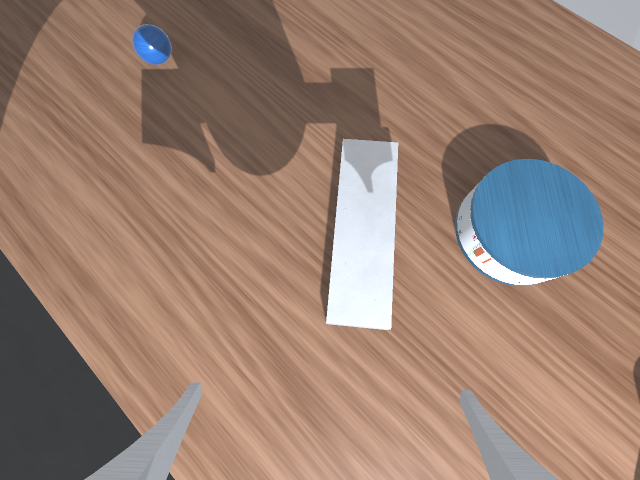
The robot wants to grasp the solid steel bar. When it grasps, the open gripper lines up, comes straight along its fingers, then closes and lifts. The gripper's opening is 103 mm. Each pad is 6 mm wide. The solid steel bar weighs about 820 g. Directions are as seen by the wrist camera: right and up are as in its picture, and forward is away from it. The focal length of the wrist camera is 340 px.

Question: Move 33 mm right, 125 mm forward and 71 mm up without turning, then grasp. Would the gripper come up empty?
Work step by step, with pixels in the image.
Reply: Open fingertips: [300, 225] and [435, 227]
Their height above the table: 6 mm
Way in: clear.
The fingers overlap it by 15 mm from their tips.
Width at the pads: 44 mm
Once gripped, the pads press on it head-on.
Weight: about 820 g
Center of mass: [363, 229]
The pads can hold that.
Answer: No.

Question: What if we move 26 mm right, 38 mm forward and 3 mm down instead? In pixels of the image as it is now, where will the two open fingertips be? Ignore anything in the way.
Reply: [277, 361] and [480, 366]

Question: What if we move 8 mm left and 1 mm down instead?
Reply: [180, 388] and [438, 396]

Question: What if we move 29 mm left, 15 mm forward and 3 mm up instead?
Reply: [148, 367] and [379, 373]

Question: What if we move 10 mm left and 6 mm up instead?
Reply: [176, 373] and [434, 380]

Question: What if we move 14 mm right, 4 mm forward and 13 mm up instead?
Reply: [238, 352] and [490, 359]

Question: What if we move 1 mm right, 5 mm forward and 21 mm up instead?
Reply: [207, 332] and [457, 338]
